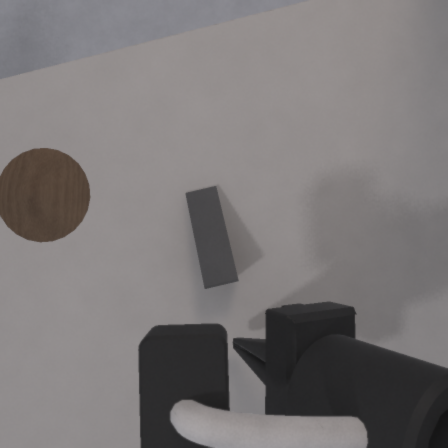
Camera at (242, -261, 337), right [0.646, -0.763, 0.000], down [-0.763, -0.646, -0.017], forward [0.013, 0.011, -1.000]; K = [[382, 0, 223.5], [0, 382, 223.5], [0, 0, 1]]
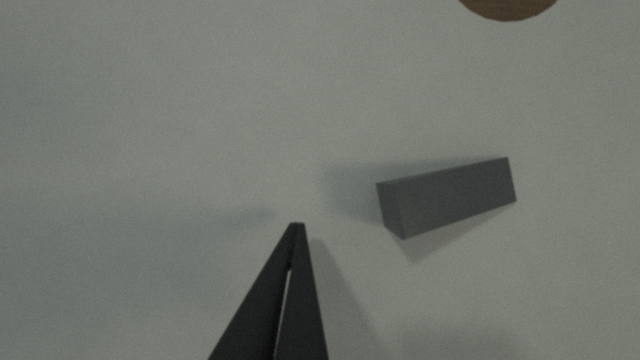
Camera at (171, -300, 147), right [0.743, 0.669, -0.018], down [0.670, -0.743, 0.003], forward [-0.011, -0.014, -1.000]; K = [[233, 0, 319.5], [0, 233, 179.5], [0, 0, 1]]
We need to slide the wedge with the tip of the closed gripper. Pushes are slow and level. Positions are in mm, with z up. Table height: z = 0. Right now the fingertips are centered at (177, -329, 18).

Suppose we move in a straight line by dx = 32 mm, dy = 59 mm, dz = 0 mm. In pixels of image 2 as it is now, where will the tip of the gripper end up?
(411, 185)

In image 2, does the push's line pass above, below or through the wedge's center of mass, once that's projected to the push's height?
Above it

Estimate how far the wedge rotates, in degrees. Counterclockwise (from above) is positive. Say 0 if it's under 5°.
-6

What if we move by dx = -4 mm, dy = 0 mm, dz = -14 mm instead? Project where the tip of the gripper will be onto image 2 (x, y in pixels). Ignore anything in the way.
(295, 217)

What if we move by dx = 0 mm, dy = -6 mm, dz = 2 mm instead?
(290, 234)
